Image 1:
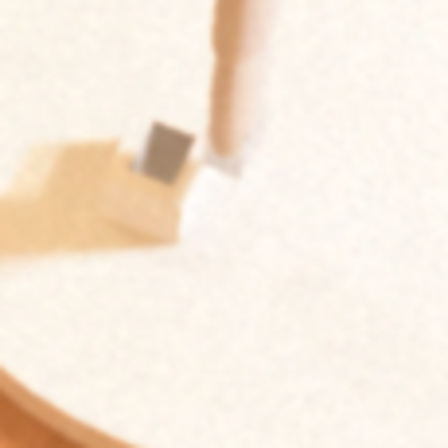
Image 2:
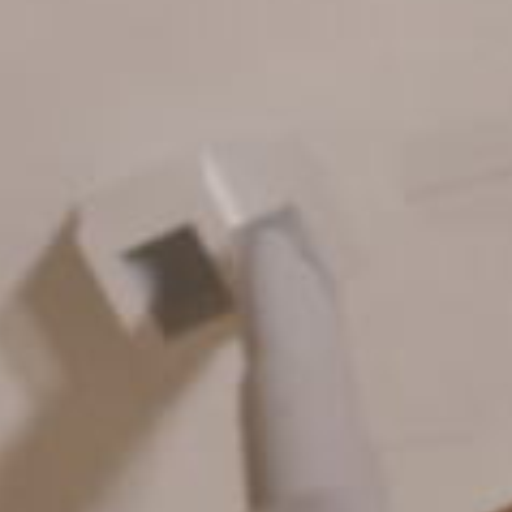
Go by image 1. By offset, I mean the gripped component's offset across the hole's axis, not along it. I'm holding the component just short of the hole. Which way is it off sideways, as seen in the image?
Right.
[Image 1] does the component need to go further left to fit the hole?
yes
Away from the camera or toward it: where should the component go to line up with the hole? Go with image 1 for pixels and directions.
Away from it
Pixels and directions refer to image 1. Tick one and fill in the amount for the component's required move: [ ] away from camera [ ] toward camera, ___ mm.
Away from camera, 2.1 mm
